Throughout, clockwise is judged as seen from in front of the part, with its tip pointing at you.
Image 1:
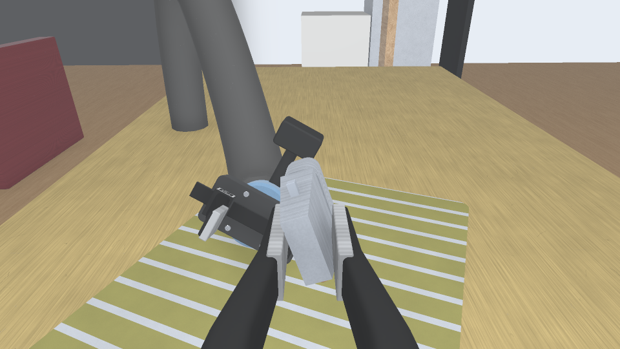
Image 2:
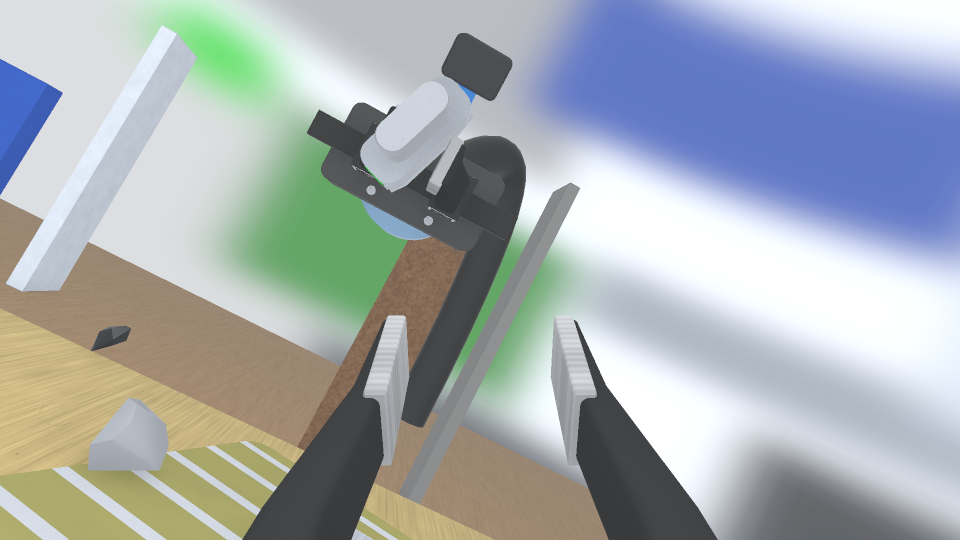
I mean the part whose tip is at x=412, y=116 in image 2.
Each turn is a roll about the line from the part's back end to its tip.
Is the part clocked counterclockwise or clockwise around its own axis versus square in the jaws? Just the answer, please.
Clockwise
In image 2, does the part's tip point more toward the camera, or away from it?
Toward
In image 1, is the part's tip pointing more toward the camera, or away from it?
Away
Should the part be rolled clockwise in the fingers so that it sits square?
No
